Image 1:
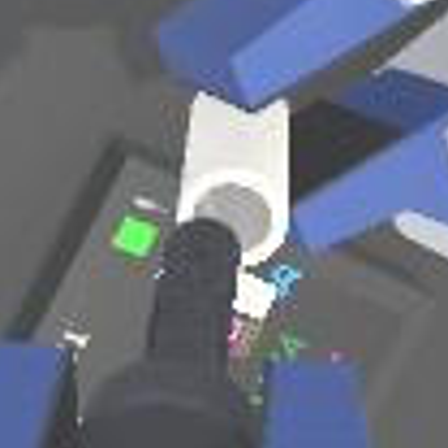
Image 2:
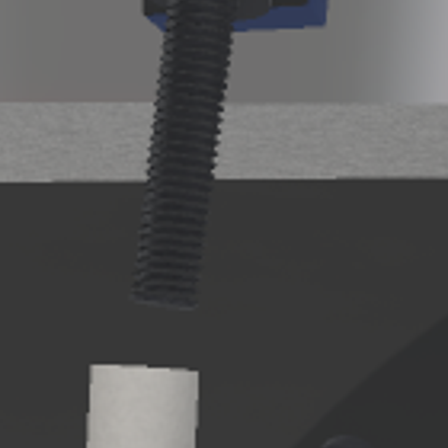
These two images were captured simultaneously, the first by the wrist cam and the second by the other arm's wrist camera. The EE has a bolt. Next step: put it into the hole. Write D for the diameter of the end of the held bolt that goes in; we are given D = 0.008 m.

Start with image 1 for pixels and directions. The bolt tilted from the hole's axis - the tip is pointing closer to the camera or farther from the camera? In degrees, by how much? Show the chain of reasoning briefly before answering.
Tip at [204, 249]
30 mm back along its center line: [176, 405]
If it were straight, that would be at [186, 424]
The difference has a component of 18.1 px closer to the camera
At about 9.42 px/mm, that's 18.1 / 9.42 = 1.9 mm
Its tail end leans asin(1.9 / 30) = 4° that way, so its tip points farther from the camera
Final answer: Farther, 4°
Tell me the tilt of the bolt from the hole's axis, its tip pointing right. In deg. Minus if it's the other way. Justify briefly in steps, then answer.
Tip at [204, 249]
30 mm back along its center line: [176, 405]
If it were straight, that would be at [186, 424]
The difference has a component of 11.7 px left
At about 11.64 px/mm, that's 11.7 / 11.64 = 1.0 mm
Its tail end leans asin(1.0 / 30) = 2° that way, so its tip points right
Final answer: 2
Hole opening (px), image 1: [232, 219]
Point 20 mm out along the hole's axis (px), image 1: [225, 320]
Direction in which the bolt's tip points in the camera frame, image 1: [-0.03, -0.46, 0.89]
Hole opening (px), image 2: [145, 368]
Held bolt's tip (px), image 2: [163, 305]
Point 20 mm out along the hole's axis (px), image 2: [155, 187]
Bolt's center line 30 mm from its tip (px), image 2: [198, 39]
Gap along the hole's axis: 7.4 mm
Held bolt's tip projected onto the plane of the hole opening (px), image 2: [159, 370]
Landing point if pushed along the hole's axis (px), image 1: [207, 215]
